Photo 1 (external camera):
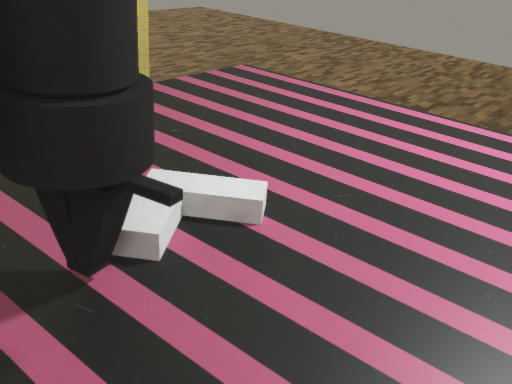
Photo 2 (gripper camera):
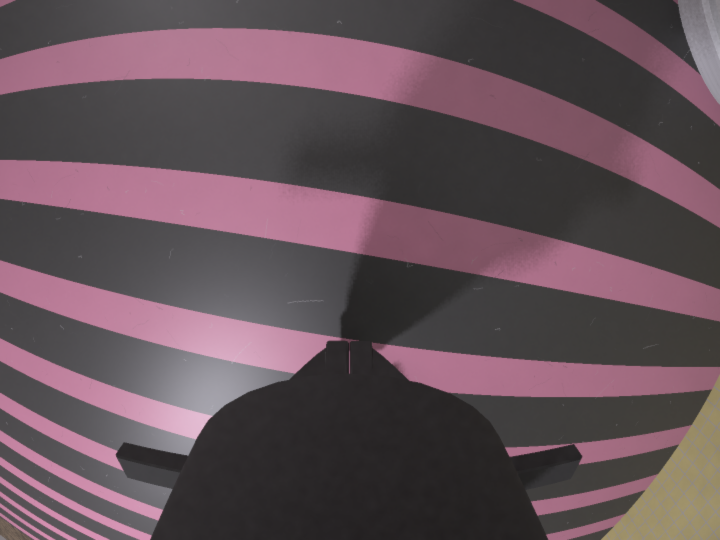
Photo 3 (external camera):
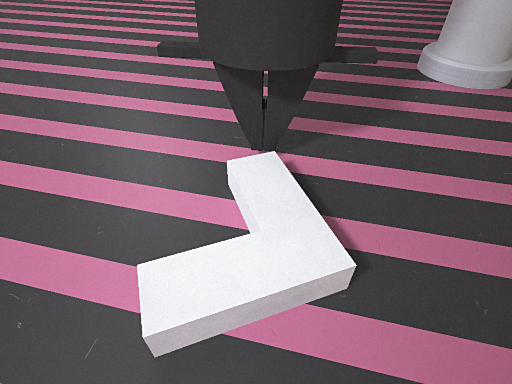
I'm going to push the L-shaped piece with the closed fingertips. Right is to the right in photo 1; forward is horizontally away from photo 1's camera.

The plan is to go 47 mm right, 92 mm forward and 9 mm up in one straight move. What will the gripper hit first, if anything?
The L-shaped piece
